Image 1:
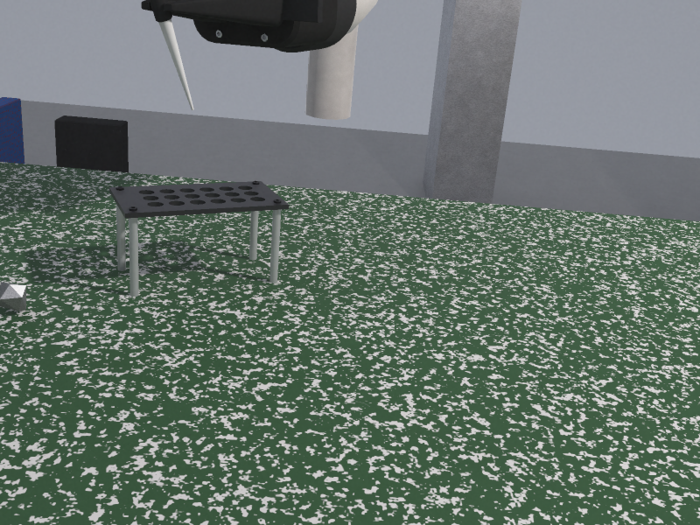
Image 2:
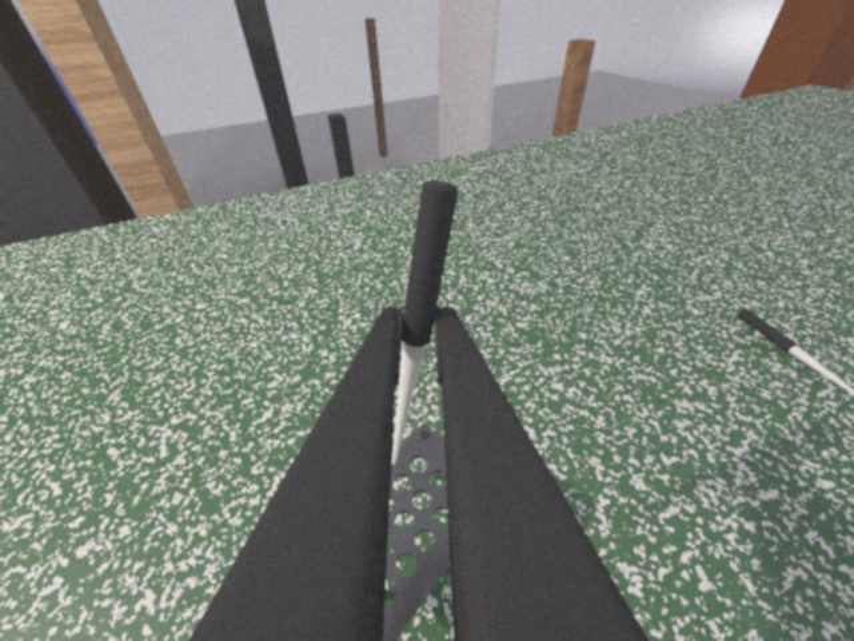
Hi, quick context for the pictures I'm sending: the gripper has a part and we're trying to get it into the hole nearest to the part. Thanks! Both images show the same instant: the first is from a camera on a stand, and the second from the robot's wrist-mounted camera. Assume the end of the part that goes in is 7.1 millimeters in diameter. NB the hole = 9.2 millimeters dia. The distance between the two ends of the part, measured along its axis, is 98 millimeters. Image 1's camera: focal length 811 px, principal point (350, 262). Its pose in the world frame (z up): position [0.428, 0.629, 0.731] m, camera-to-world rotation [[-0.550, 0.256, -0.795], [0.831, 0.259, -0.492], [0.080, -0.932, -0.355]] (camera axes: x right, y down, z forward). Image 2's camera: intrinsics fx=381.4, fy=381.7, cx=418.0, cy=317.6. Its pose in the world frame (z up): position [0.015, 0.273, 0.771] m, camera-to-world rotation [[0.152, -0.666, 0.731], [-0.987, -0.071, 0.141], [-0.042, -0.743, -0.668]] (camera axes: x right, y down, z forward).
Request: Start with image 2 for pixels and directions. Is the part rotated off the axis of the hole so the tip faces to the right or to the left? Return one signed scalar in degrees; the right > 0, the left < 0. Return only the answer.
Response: -14
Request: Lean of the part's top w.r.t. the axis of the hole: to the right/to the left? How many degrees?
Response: Right, 14°
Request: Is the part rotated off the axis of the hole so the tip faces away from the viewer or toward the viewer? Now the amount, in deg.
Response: Toward, 12°
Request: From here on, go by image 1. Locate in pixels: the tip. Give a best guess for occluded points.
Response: (192, 109)
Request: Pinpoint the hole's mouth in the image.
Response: (192, 196)
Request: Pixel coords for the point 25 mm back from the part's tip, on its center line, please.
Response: (179, 68)
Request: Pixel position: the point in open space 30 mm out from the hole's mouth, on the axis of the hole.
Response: (192, 147)
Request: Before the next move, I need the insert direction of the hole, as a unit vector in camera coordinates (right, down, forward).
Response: [-0.08, 0.93, 0.35]
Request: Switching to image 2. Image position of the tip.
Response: (394, 462)
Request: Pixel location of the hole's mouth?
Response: (404, 520)
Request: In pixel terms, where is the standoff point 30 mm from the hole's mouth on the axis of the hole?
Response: (399, 491)
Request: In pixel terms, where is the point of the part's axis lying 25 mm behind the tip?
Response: (403, 410)
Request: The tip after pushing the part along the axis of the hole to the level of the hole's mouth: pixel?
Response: (403, 519)
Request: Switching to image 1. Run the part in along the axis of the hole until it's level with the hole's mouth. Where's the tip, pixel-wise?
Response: (191, 196)
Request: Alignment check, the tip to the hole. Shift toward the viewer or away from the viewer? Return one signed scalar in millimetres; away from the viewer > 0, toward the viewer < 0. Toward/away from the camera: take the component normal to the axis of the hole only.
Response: 1
